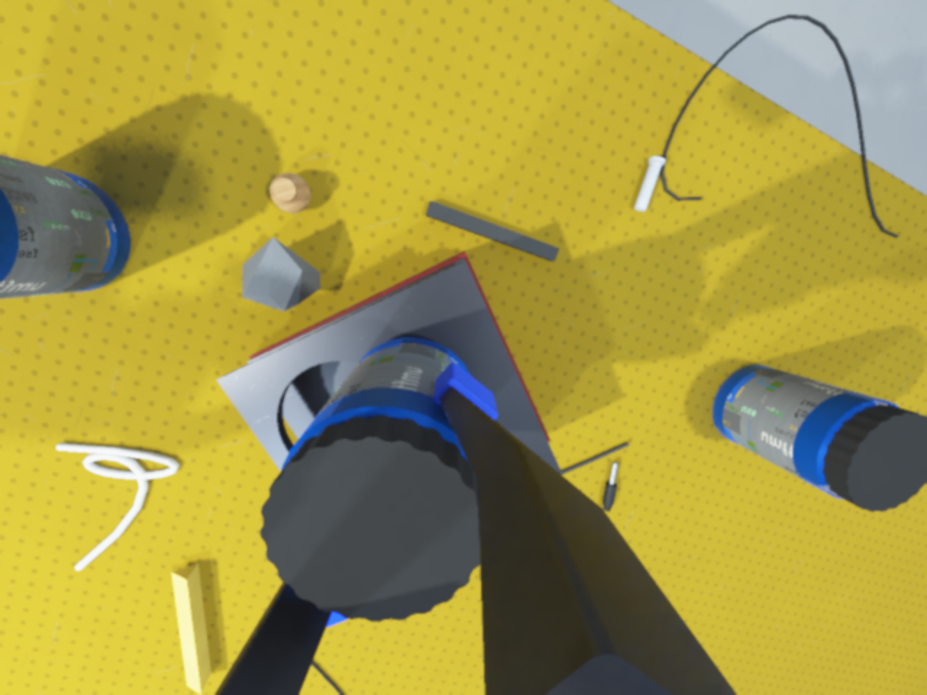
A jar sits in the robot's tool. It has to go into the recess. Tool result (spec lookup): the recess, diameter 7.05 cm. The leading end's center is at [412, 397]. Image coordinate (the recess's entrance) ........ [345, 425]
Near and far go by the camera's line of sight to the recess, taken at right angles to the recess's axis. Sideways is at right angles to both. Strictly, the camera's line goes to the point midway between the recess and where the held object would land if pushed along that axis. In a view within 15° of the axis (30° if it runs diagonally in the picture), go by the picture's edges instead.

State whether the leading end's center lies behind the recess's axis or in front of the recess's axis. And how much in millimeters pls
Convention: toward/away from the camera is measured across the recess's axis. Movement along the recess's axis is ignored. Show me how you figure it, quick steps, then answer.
Leading end at [412, 397], recess at [345, 425]
Gap along the axis ≈ 5.0 mm
Pushed straight in, it lands at [413, 393]
Its miss has a component of 55.5 px toward the viewer
Scale that way ≈ 1.76 px/mm
Offset = 55.5 / 1.76 = 31.5 mm
So: 31.5 mm in front
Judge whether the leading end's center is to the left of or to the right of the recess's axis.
right
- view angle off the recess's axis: 32°
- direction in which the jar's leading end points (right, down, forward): [-0.02, -0.28, 0.96]
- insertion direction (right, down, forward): [-0.02, -0.28, 0.96]
